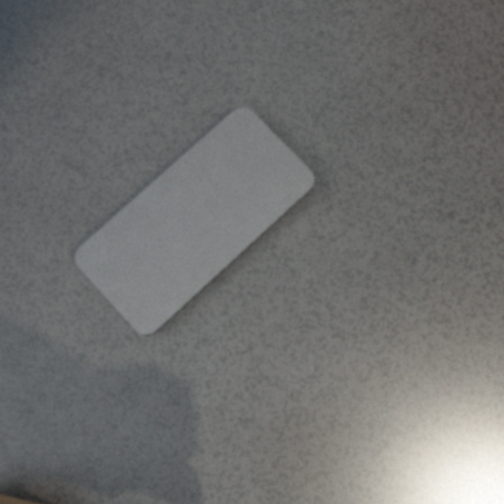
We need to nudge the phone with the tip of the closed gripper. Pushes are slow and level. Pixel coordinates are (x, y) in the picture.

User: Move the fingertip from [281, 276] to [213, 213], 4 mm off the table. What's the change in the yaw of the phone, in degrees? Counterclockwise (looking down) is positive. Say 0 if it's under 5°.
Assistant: 19
